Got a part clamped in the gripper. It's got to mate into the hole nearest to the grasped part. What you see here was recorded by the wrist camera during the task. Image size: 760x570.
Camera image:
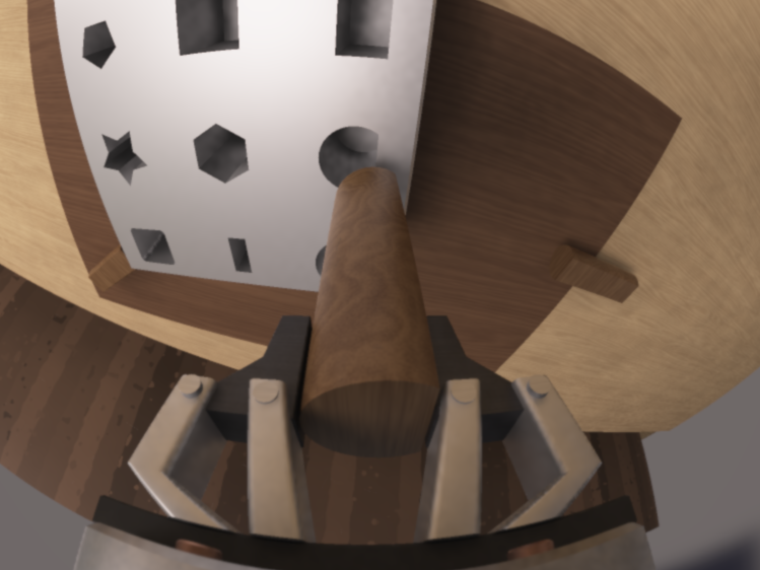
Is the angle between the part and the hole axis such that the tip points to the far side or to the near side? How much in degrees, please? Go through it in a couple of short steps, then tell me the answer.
If it were straight, the part would be seen about 32° from end-on
It's seen about 25° from end-on
Its tail end leans 32 - 25 = 7° to the near side, so its tip points to the far side
So: far side, 7°
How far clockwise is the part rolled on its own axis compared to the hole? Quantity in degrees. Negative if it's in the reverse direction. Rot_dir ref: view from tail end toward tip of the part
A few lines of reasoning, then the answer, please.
Across its tip, its midline runs from [343, 202] to [402, 202]
Matched to the hole, that would run from [343, 200] to [402, 204]
So it's rolled about 4° counterclockwise
So: -4
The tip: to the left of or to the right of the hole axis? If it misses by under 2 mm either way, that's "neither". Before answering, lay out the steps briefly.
Tip at [372, 202], hole at [354, 160]
Gap along the axis ≈ 12.2 mm
Pushed straight in, it lands at [374, 187]
Its miss has a component of 23.7 px right
Scale that way ≈ 2.34 px/mm
Offset = 23.7 / 2.34 = 10.1 mm
So: right
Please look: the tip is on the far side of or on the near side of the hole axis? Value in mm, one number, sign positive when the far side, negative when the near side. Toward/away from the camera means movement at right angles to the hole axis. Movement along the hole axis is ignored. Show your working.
Tip at [372, 202], hole at [354, 160]
Gap along the axis ≈ 12.2 mm
Pushed straight in, it lands at [374, 187]
Its miss has a component of 23.8 px to the far side
Scale that way ≈ 2.04 px/mm
Offset = 23.8 / 2.04 = 11.7 mm
So: 11.7
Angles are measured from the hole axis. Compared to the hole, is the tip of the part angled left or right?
Left.
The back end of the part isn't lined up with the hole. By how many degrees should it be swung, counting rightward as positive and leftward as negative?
-3°
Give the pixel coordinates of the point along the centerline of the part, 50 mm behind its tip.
[376, 276]
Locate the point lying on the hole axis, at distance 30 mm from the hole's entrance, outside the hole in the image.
[346, 197]
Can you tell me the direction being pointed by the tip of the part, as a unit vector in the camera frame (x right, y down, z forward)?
[0.00, -0.57, 0.82]
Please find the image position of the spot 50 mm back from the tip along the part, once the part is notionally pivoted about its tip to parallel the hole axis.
[363, 292]
